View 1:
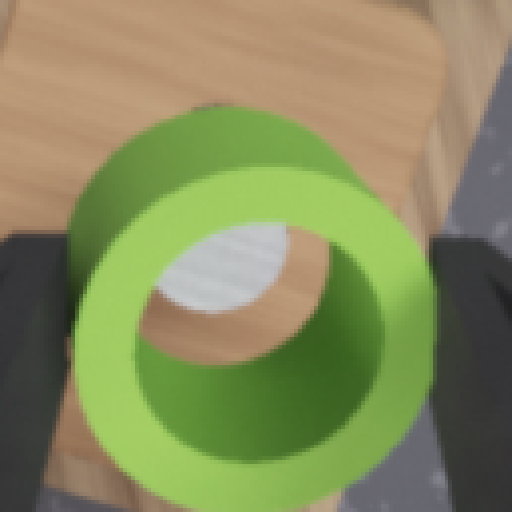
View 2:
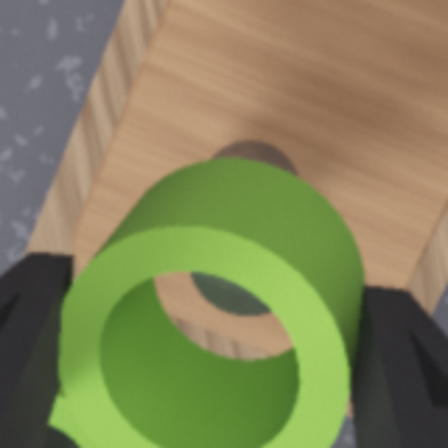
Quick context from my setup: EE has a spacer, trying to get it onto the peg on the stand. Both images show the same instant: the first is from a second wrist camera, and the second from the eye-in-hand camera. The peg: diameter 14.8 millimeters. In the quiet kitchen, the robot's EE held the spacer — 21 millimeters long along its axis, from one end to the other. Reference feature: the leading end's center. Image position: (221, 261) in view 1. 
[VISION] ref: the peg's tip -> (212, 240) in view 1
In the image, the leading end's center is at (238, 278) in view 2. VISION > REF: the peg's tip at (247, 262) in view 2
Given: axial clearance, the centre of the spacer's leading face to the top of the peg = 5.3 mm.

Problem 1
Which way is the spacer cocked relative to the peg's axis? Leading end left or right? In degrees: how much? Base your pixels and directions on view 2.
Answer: right, 10.2°
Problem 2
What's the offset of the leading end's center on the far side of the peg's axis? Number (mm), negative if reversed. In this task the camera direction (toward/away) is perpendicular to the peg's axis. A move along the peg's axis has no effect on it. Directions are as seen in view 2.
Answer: -0.3
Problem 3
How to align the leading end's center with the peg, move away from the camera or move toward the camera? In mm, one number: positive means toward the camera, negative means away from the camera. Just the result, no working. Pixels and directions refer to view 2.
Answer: -0.3
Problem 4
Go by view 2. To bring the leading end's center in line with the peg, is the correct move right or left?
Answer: right
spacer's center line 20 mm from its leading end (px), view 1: (259, 342)
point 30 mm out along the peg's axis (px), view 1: (201, 367)
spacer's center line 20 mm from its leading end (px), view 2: (199, 364)
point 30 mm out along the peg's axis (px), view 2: (243, 395)
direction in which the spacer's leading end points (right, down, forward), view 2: [0.23, -0.20, 0.95]
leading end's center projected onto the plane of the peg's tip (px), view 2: (239, 259)
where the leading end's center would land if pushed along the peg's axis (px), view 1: (223, 243)
